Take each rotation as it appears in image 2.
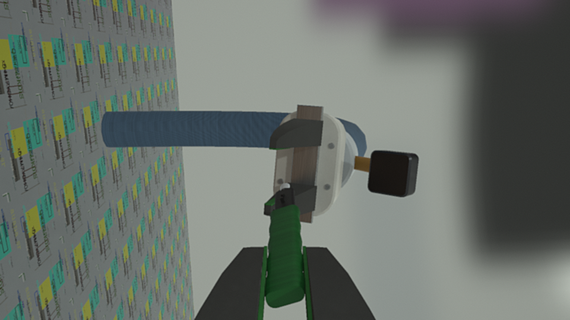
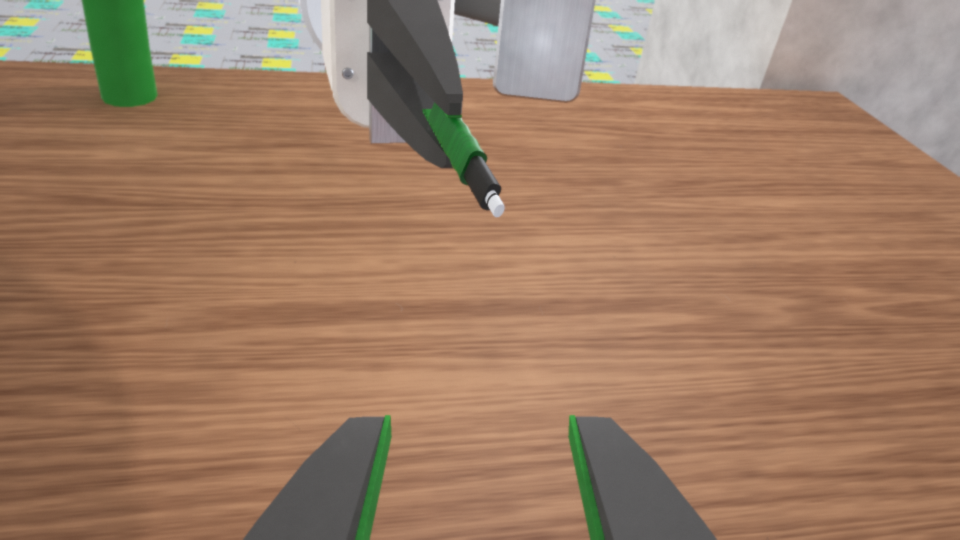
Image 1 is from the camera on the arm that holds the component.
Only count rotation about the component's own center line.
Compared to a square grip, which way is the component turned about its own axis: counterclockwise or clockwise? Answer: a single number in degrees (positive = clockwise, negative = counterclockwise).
20
